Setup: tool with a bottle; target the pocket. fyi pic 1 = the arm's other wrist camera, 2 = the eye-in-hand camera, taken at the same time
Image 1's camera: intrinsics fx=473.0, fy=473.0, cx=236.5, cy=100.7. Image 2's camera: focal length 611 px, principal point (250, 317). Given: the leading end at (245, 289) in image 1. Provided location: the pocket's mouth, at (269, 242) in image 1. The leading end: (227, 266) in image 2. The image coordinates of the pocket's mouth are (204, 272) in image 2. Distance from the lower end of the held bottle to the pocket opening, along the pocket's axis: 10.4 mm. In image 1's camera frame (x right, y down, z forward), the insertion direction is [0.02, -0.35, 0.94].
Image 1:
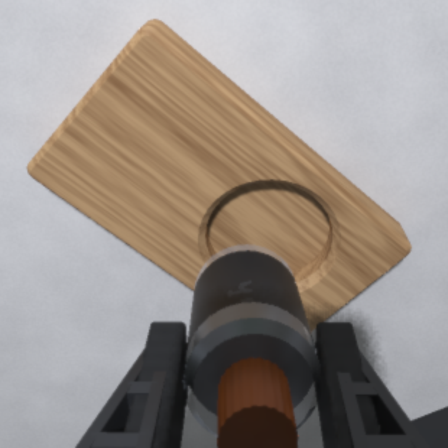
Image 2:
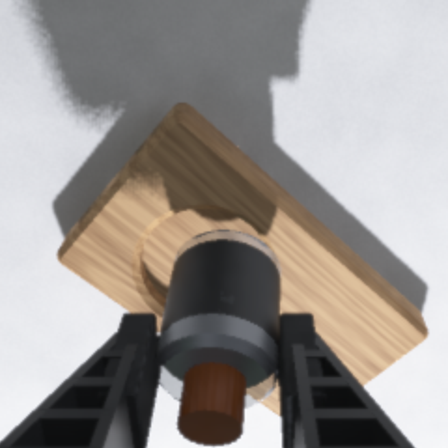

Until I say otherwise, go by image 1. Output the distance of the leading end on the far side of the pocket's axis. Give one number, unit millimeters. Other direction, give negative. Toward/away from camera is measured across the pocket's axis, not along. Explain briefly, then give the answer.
Image 1: leading end at (245, 289), pocket at (269, 242)
Image 2: leading end at (227, 266), pocket at (204, 272)
Let g be the gap along the axis, d the offset away from image 1's camera, and s the offset to the right in image 1
s ≈ -7.1 mm
In image 1 it looks 12.0 mm out along the axis: 0.61 g + 0.8 d + 0.03 s = 12.0
In image 2 it looks -2.3 mm out along the axis: 0.5 g - 0.85 d + 0.15 s = -2.3
Solving: g = 10.2 mm, d = 7.5 mm
So: +7.5
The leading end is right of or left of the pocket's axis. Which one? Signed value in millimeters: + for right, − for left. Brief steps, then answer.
Leading end at (245, 289), pocket at (269, 242)
Gap along the axis ≈ 10.4 mm
Pushed straight in, it lands at (245, 264)
Its miss has a component of 24.4 px left
Scale that way ≈ 3.46 px/mm
Offset = 24.4 / 3.46 = 7.1 mm
So: -7.1
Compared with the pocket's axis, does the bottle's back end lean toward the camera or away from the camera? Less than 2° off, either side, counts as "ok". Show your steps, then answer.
If it were straight, the bottle would be seen about 42° from end-on
It's seen about 29° from end-on
Its back end leans 42 - 29 = 13° toward the camera, so its leading end points away from the camera
So: Toward
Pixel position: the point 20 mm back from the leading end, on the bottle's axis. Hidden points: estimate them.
(249, 335)
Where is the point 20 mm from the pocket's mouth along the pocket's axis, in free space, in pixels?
(272, 293)
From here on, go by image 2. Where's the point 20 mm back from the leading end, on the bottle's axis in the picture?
(221, 323)
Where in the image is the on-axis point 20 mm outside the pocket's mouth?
(200, 311)
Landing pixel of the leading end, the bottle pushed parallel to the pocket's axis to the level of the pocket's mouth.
(229, 248)
